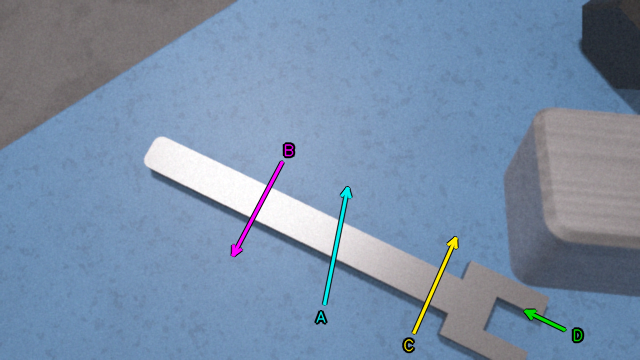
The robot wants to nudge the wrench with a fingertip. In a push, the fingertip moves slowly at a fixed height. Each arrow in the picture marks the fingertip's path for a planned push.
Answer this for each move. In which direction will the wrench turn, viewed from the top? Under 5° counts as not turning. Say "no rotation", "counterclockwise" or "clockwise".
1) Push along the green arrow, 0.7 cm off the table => no rotation
